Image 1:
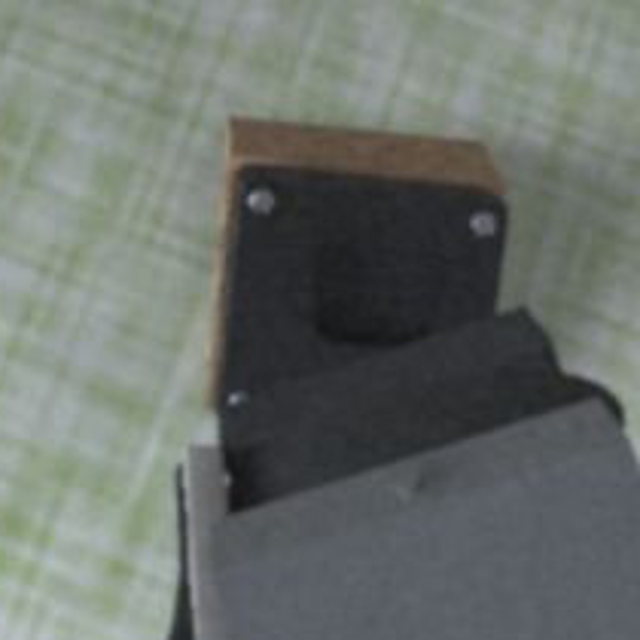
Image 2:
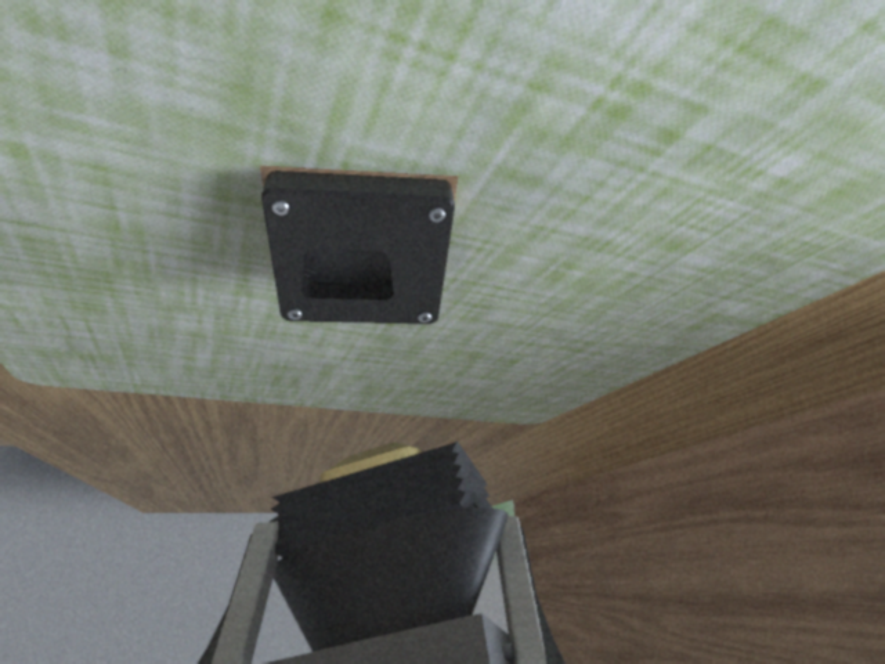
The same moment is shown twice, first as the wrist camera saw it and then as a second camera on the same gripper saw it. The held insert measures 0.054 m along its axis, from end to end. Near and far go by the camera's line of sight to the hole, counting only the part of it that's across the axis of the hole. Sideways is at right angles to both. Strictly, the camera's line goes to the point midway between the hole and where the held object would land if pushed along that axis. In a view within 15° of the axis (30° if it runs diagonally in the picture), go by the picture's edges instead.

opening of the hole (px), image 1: [383, 297]
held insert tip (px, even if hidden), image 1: [389, 406]
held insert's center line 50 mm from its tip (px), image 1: [451, 601]
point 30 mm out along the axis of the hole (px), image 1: [412, 352]
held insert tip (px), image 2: [381, 459]
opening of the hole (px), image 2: [347, 275]
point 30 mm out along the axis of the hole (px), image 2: [342, 343]
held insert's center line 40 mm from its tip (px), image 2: [389, 634]
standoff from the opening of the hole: 65.6 mm
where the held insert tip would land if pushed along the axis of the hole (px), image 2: [381, 286]
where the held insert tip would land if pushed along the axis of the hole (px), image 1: [330, 272]
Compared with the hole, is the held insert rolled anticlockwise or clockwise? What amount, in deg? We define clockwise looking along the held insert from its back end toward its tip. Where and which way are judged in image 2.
anticlockwise, 26°
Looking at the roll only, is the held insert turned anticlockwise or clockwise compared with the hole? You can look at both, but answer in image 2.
anticlockwise
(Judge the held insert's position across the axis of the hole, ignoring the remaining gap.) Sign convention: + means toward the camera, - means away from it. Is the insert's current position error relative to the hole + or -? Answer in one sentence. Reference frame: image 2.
The error is -.
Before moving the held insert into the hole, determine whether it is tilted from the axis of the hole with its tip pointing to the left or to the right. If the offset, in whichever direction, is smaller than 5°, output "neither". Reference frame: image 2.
neither
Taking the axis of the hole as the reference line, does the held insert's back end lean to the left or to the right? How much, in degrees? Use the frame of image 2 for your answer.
right, 3°
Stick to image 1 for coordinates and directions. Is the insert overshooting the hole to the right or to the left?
left
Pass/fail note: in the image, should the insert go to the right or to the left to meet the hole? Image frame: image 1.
To the right
